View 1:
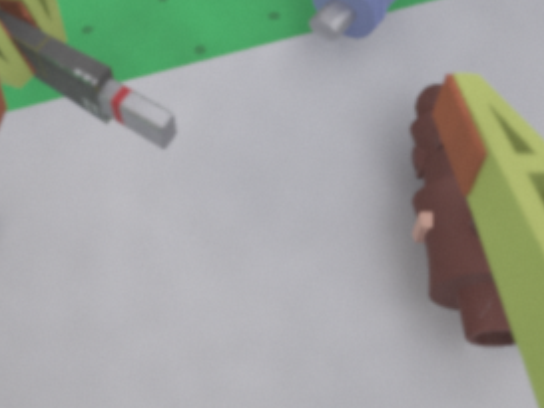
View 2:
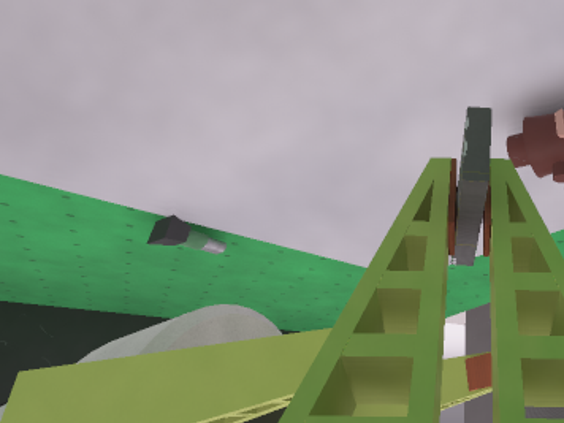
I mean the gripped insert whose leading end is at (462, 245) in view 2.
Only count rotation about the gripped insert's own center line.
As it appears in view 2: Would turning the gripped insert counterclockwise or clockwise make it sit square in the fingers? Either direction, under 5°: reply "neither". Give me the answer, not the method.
neither

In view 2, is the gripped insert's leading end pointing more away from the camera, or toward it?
Away
